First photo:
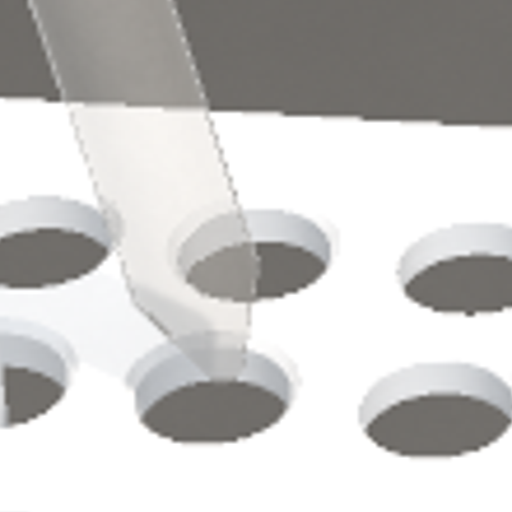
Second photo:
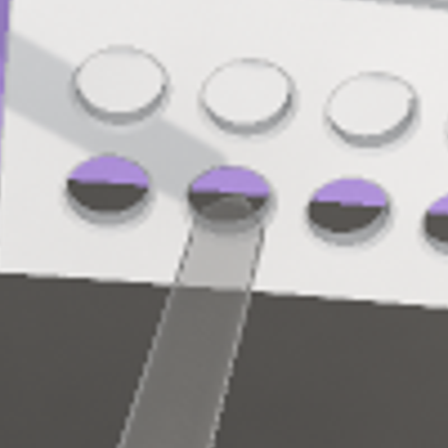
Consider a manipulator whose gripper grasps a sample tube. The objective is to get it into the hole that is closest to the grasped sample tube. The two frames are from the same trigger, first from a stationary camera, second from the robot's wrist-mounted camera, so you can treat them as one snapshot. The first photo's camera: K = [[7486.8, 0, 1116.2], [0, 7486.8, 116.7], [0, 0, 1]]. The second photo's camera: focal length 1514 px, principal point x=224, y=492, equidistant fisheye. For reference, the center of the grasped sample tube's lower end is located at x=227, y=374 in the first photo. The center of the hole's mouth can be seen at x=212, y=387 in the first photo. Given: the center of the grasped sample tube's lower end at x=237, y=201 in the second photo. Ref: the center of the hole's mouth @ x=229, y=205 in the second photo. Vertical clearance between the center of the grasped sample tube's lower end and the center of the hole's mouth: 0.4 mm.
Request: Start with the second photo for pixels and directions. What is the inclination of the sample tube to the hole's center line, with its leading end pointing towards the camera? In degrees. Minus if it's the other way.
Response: -6
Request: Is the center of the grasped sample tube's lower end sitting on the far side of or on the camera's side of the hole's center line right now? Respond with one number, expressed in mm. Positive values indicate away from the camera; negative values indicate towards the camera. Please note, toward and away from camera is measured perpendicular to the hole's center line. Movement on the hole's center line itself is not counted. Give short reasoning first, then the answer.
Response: The second photo: leading end at x=237, y=201, hole at x=229, y=205
The first photo: leading end at x=227, y=374, hole at x=212, y=387
Let g be the gap along the axis, d the offset away from the second photo's camera, and s the offset to the right in the second photo
s ≈ 1.2 mm
In the second photo it looks -0.5 mm out along the axis: 0.58 g + 0.82 d = -0.5
In the first photo it looks 0.9 mm out along the axis: 0.78 g - 0.63 d - 0.01 s = 0.9
Solving: g = 0.4 mm, d = -0.9 mm
So: -0.9
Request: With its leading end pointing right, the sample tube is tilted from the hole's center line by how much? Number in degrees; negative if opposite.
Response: 11
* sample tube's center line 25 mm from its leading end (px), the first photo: x=133, y=98
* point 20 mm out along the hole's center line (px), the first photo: x=192, y=175
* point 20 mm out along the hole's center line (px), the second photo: x=238, y=294
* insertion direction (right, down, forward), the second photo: [-0.05, -0.72, 0.69]
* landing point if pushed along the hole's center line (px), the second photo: x=237, y=199
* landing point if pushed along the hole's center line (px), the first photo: x=227, y=378
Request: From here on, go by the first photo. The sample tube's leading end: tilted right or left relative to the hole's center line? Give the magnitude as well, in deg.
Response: right, 11°
